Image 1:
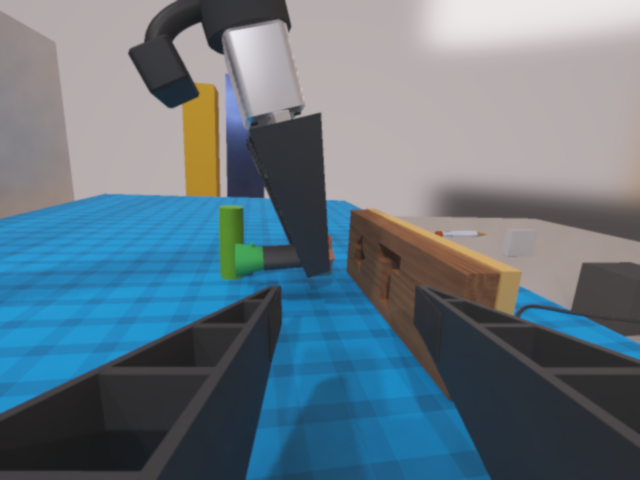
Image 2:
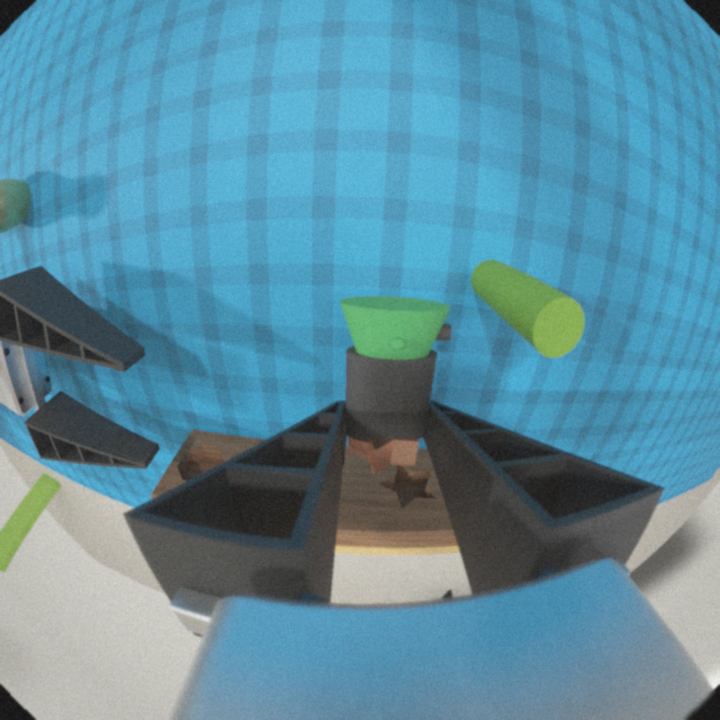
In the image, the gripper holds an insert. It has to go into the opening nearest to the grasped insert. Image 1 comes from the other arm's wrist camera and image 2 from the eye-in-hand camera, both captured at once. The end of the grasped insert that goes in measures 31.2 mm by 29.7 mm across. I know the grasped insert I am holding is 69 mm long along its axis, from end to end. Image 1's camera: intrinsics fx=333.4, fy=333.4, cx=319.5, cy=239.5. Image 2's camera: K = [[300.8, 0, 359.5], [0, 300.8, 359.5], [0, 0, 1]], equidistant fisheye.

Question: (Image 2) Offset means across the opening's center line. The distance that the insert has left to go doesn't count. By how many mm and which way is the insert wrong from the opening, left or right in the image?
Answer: 15.9 mm left
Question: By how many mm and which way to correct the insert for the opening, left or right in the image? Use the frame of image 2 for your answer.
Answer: 15.9 mm right
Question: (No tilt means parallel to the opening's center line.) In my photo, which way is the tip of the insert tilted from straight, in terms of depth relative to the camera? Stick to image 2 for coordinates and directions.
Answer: Toward the camera
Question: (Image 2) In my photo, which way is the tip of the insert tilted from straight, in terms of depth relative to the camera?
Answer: Toward the camera
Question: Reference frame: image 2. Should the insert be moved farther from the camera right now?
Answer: Yes
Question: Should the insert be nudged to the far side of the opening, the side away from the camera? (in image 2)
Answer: Yes
